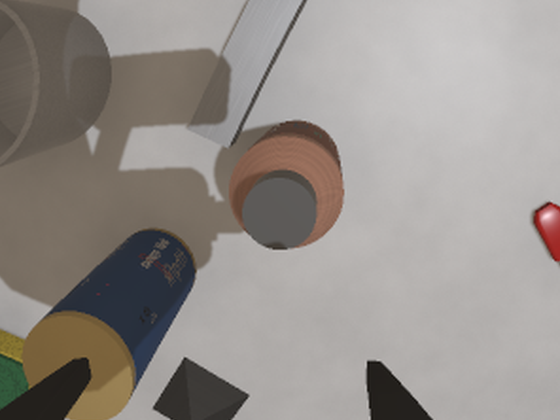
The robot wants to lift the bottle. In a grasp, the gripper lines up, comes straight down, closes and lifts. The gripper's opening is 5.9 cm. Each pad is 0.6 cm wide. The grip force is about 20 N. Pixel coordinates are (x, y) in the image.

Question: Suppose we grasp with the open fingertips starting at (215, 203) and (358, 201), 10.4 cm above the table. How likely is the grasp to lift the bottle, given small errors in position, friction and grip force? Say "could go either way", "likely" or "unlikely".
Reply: likely
